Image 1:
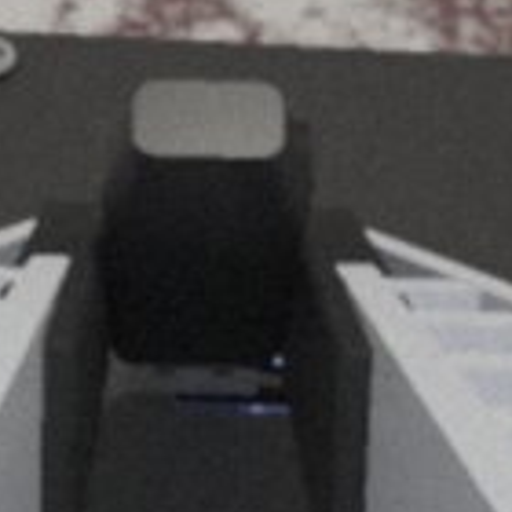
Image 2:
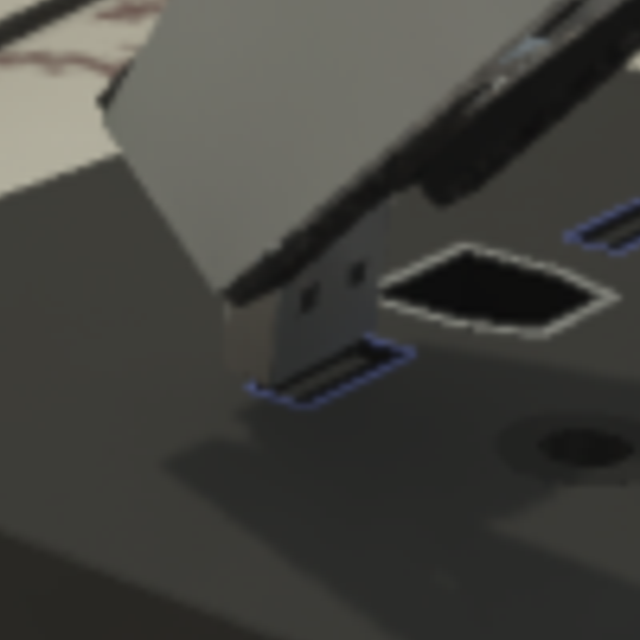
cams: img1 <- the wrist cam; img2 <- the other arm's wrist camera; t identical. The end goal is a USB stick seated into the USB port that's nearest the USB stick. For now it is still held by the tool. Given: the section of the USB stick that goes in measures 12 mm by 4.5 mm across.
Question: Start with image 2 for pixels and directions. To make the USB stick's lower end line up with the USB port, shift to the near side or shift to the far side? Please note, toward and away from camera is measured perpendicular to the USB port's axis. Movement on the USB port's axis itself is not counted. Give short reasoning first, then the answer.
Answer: Image 2: tip at (299, 349), USB port at (332, 370)
Image 1: tip at (192, 371), USB port at (238, 383)
Let g be the gap along the axis, d the offset away from image 2's camera, and s the offset to the right in image 2
s ≈ -2.3 mm
In image 2 it looks 1.4 mm out along the axis: 0.92 g + 0.38 d = 1.4
In image 1 it looks -4.5 mm across the axis (right is positive): 0.68 d + 0.74 s = -4.5
Solving: g = 3.2 mm, d = -4.1 mm
Answer: far side
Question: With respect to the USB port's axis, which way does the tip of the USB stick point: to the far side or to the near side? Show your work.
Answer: Tip at (299, 349)
10 mm back along its center line: (312, 216)
If it were straight, that would be at (301, 209)
The difference has a component of 5.5 px to the near side
At about 4.97 px/mm, that's 5.5 / 4.97 = 1.1 mm
Its upper end leans asin(1.1 / 10) = 6° that way, so its tip points to the far side
Answer: far side
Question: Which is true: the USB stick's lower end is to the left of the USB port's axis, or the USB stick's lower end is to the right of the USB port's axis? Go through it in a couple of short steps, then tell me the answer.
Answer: Tip at (299, 349), USB port at (332, 370)
Gap along the axis ≈ 3.2 mm
Pushed straight in, it lands at (298, 393)
Its miss has a component of 33.5 px left
Scale that way ≈ 14.3 px/mm
Offset = 33.5 / 14.3 = 2.3 mm
Answer: left
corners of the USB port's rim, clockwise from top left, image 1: (177, 358), (300, 364), (301, 407), (176, 402)
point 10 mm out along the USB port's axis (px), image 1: (248, 332)
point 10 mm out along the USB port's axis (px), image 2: (335, 235)
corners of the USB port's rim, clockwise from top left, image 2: (251, 388), (357, 337), (411, 353), (305, 405)
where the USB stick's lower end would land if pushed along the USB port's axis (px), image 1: (190, 386)
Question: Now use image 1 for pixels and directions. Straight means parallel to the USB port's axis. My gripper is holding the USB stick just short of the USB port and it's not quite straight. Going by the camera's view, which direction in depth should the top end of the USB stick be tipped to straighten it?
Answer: Away from the camera
